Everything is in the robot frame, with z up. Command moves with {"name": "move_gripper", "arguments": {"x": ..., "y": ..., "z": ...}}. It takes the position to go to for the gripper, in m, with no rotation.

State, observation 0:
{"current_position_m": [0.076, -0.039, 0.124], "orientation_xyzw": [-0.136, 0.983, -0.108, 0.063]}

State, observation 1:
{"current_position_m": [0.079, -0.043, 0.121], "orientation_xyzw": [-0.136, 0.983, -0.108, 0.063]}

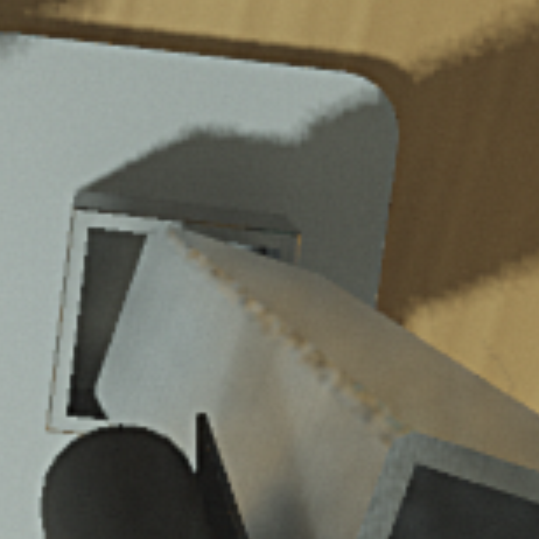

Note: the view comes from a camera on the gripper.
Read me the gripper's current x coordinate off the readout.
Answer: 0.079 m
